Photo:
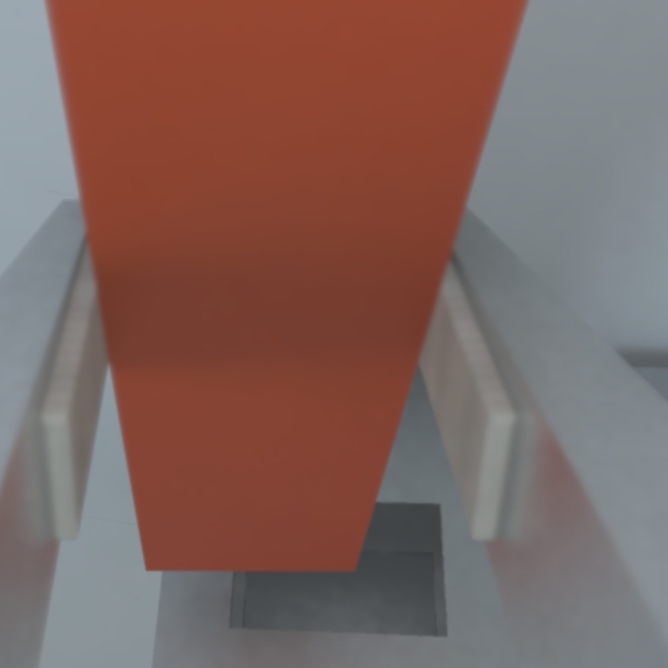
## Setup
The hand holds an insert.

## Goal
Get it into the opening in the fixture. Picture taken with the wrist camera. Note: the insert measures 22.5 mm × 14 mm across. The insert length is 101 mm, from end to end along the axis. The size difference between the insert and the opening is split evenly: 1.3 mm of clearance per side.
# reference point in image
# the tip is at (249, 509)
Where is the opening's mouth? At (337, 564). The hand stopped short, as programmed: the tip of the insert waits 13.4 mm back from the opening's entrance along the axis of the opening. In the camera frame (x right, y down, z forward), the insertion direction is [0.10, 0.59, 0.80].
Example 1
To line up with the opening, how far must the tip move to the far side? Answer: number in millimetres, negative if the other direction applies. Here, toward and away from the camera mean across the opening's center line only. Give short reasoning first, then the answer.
Tip at (249, 509), opening at (337, 564)
Gap along the axis ≈ 13.4 mm
Pushed straight in, it lands at (257, 557)
Its miss has a component of 14.5 px to the far side
Scale that way ≈ 7.91 px/mm
Offset = 14.5 / 7.91 = 1.8 mm
So: -1.8

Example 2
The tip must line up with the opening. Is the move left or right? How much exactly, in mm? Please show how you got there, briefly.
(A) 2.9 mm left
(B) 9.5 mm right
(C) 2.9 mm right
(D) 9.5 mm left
Tip at (249, 509), opening at (337, 564)
Gap along the axis ≈ 13.4 mm
Pushed straight in, it lands at (257, 557)
Its miss has a component of 78.9 px left
Scale that way ≈ 8.29 px/mm
Offset = 78.9 / 8.29 = 9.5 mm
So: B

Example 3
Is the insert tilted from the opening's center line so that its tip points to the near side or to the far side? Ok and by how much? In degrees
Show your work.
If it were straight, the insert would be seen about 25° from end-on
It's seen about 22° from end-on
Its tail end leans 25 - 22 = 3° to the near side, so its tip points to the far side
So: 3 deg to the far side

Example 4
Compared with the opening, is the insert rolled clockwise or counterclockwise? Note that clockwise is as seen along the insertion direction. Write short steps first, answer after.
Across its tip, its midline runs from (148, 509) to (350, 509)
Matched to the opening, that would run from (148, 503) to (350, 516)
So it's rolled about 4° counterclockwise
So: Counterclockwise

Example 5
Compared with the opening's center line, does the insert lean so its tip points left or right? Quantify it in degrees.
5 deg left

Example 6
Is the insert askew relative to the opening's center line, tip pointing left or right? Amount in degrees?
5 deg left

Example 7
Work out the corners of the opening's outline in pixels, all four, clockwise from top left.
(238, 498), (440, 503), (447, 636), (229, 628)

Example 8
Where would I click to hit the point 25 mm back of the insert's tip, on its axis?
(255, 405)

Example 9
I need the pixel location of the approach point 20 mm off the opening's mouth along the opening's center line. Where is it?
(335, 490)

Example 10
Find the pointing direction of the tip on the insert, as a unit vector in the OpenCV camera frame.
[0.00, 0.55, 0.83]

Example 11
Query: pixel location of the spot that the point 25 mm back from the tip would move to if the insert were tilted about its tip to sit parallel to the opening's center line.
(228, 395)
